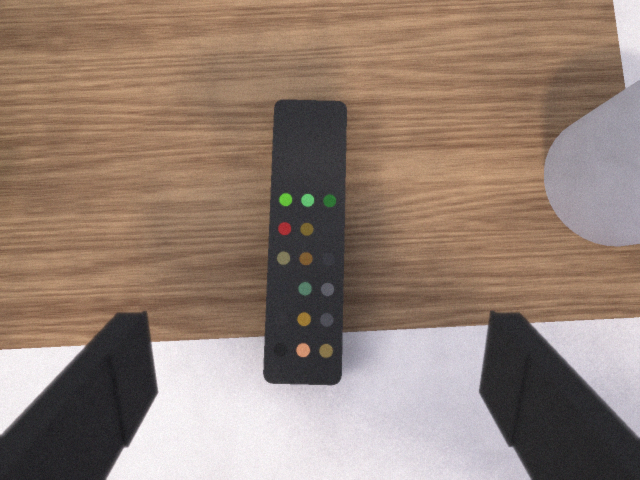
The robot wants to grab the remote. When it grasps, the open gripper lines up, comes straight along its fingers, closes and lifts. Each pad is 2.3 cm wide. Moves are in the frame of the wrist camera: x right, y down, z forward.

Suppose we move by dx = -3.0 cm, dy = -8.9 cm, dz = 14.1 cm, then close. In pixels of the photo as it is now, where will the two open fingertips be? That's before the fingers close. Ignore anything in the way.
[197, 134] and [337, 134]

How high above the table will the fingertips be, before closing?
0.8 cm

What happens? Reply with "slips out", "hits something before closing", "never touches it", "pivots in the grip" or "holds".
hits something before closing

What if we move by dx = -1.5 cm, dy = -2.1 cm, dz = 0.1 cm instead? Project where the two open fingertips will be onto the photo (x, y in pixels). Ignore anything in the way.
[95, 266] and [422, 266]

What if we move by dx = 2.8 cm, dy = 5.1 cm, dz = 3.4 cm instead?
[279, 479] and [528, 479]

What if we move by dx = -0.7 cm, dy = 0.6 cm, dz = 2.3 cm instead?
[161, 350] and [430, 350]
